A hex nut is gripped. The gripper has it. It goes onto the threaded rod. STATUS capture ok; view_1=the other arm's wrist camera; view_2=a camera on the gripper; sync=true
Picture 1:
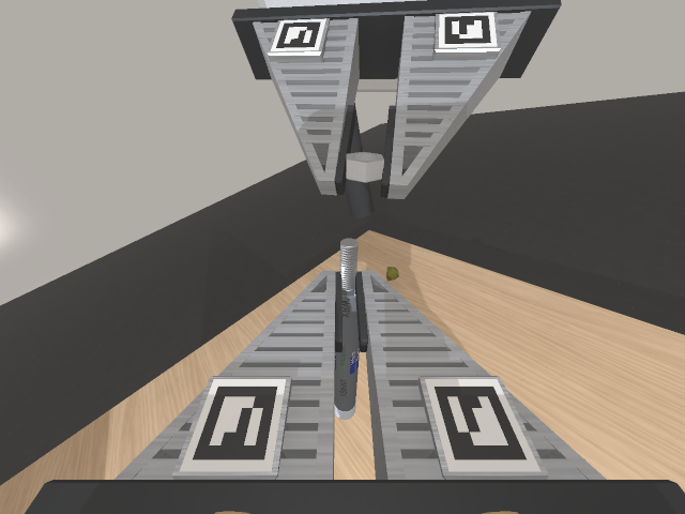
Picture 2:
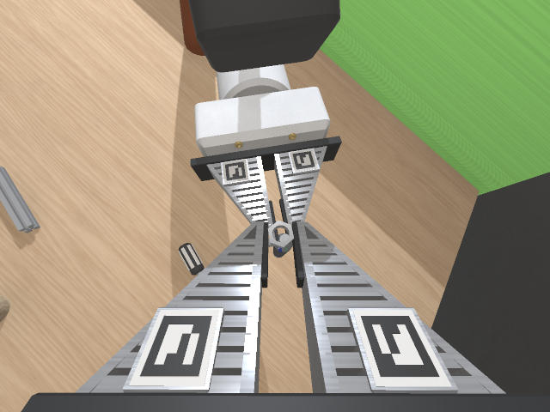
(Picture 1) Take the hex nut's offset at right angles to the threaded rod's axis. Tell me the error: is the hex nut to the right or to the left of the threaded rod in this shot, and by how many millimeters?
To the right, 3 millimeters
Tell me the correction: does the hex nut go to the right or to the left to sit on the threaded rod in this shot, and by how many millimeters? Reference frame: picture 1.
To the left, 3 millimeters
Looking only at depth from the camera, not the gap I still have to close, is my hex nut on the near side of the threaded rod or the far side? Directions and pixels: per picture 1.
It's on the far side.
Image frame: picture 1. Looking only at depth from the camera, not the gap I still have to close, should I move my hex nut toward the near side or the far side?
Toward the near side.
